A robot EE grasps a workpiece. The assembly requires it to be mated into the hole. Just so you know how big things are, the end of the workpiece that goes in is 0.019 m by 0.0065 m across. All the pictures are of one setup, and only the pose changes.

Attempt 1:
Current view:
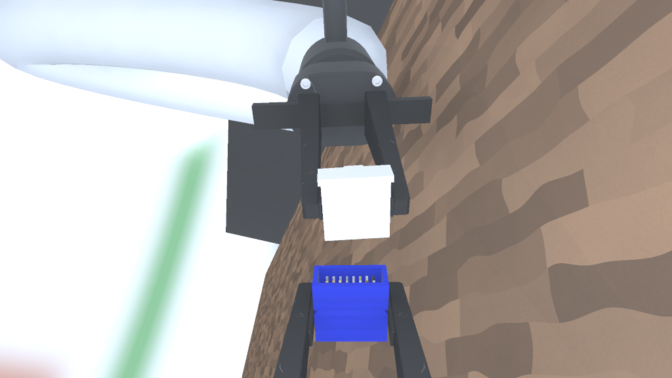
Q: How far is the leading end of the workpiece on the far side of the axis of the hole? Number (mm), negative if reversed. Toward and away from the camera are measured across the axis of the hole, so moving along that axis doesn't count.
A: 6.4
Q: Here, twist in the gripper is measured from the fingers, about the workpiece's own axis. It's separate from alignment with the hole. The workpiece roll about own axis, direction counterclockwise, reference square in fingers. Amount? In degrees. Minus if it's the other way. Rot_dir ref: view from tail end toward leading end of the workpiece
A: 0
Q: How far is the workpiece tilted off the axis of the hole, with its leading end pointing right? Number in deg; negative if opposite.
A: 1
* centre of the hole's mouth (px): (350, 275)

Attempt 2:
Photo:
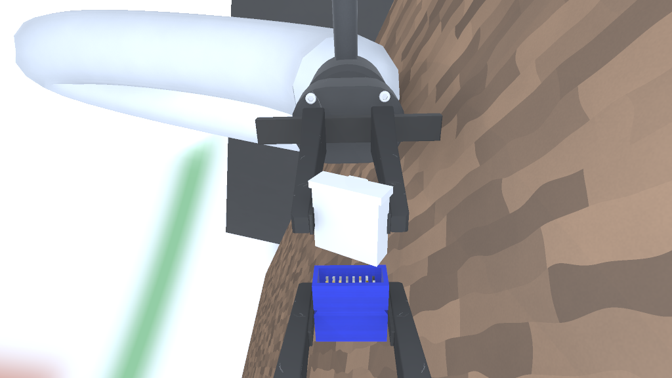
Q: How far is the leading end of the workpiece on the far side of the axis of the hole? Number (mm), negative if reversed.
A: -3.6
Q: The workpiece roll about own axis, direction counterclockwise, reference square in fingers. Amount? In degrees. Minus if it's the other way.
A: -30
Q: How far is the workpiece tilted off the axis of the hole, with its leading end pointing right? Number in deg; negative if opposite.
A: 0
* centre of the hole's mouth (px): (350, 275)

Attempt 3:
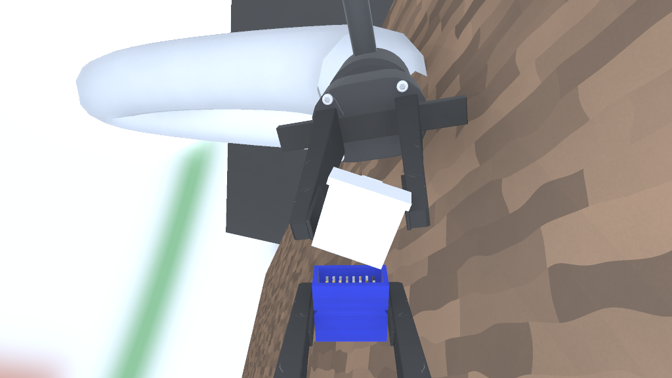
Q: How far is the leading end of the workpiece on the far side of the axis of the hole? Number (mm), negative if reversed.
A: -6.4
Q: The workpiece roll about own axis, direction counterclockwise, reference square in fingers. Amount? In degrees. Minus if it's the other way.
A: -3
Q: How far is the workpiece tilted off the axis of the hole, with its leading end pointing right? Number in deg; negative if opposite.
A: -17
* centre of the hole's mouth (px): (350, 275)

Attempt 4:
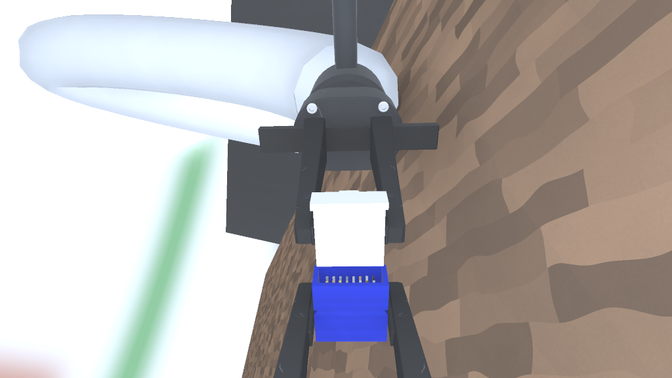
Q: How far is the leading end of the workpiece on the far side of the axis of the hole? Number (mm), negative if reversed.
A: 0.0
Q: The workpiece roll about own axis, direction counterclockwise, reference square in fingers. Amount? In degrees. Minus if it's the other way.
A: 0
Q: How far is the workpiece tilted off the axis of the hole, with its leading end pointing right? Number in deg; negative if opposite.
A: 0
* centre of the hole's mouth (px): (350, 275)

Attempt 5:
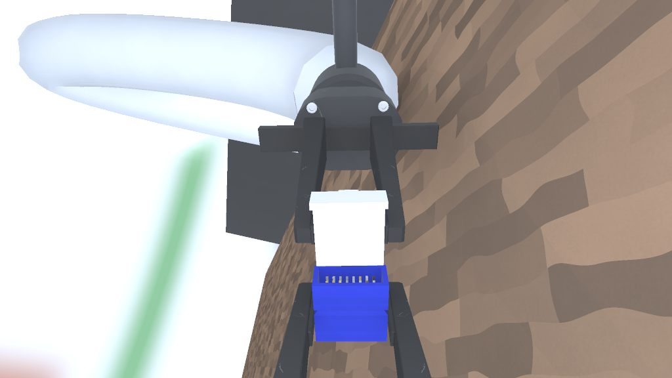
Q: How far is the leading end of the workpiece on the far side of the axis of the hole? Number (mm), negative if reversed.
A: 0.0
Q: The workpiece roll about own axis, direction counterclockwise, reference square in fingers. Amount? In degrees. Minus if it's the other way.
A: 0
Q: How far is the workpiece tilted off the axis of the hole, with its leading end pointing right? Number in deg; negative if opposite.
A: 0
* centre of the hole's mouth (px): (350, 275)

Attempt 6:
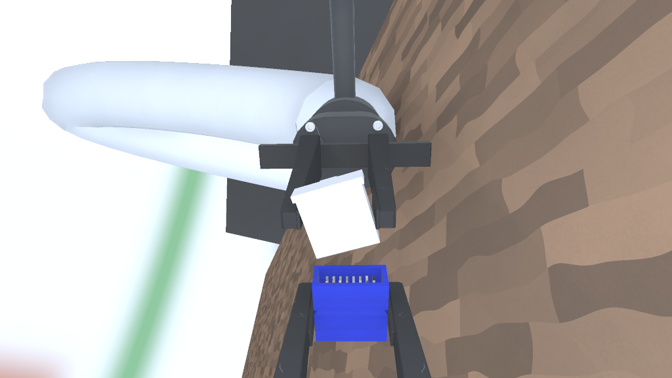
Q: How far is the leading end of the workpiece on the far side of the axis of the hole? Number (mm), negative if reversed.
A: 2.8
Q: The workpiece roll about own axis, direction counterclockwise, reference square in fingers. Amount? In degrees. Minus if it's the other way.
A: -1
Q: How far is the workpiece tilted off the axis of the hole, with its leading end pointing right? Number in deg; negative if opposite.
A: 16
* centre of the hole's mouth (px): (350, 275)

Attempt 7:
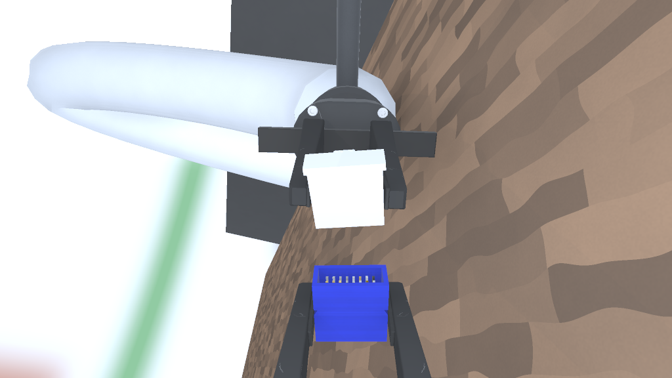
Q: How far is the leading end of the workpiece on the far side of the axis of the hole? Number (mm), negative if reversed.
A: 3.0
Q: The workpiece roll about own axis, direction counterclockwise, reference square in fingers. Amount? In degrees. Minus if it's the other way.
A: 0
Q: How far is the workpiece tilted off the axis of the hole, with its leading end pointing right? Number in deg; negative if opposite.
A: 4
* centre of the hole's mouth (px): (350, 275)

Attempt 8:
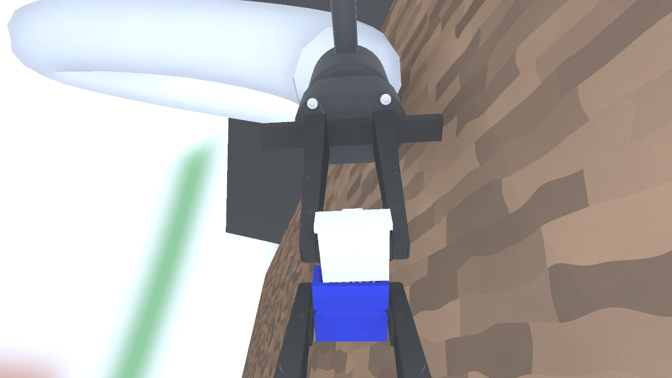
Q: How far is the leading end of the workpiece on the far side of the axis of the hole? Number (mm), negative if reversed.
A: -0.5
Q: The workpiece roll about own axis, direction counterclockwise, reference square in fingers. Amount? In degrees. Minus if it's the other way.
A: 0
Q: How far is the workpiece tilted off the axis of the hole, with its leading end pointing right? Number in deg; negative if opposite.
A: 2
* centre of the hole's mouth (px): (350, 275)
